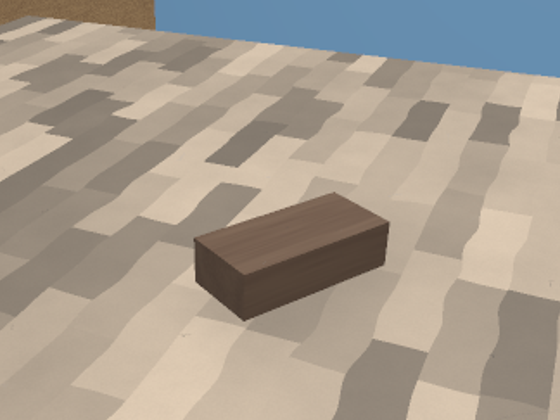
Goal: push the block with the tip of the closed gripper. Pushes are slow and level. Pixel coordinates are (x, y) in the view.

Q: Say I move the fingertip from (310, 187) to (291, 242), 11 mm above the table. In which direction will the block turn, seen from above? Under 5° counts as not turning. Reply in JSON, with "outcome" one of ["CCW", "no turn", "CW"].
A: {"outcome": "CW"}
